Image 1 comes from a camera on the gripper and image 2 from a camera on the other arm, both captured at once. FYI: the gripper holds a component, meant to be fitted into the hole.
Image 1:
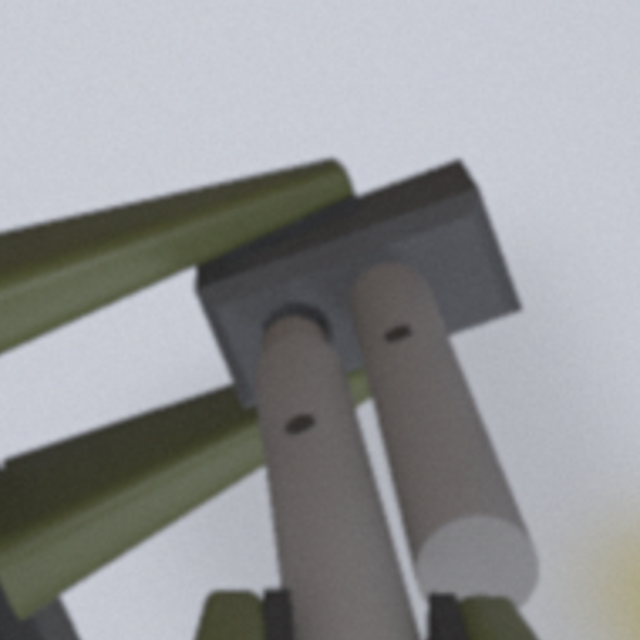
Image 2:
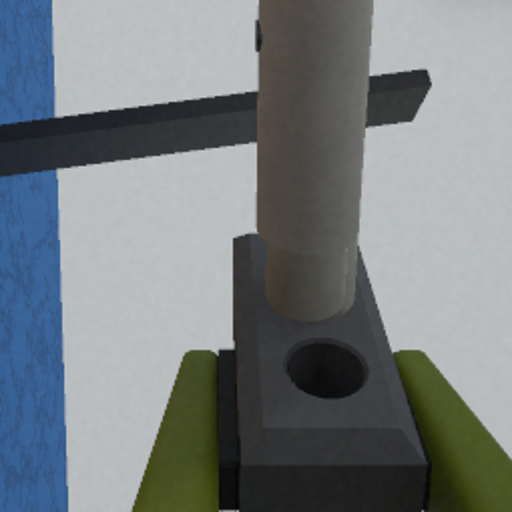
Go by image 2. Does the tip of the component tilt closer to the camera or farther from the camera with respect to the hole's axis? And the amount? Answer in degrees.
1.9° closer
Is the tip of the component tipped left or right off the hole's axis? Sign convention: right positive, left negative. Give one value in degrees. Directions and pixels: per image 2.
0.6
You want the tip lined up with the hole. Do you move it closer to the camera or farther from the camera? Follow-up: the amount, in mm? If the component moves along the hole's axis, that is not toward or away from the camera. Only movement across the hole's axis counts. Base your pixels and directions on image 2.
0.5 mm farther
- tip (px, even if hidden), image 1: [293, 347]
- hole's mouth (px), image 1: [296, 334]
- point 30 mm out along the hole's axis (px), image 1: [311, 443]
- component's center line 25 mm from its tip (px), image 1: [312, 440]
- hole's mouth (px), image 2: [325, 366]
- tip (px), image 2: [305, 297]
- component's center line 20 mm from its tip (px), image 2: [310, 137]
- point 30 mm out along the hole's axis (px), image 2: [338, 137]
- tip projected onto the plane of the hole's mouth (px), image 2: [302, 366]
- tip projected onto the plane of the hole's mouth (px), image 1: [289, 317]
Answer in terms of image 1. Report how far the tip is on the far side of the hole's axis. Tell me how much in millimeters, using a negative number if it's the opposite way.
-2.7
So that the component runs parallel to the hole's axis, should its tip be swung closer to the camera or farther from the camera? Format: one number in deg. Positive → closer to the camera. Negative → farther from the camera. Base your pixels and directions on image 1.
0.7
